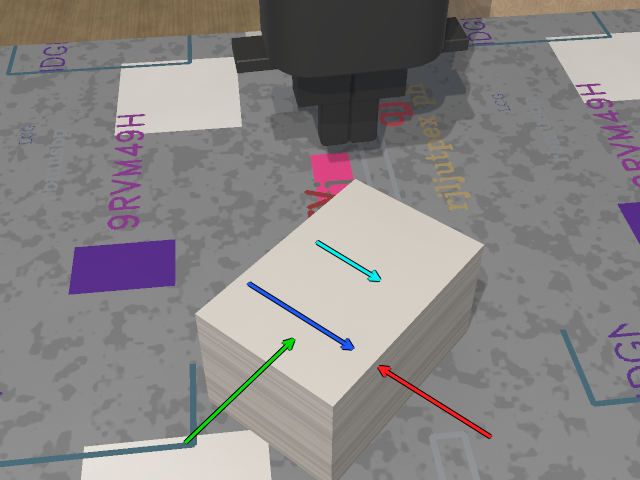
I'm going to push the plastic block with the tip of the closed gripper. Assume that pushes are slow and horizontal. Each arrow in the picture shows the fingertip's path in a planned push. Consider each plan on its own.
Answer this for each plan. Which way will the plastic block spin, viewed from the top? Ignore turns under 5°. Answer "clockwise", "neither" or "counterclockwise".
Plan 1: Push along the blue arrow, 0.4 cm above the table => clockwise
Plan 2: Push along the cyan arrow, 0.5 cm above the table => clockwise
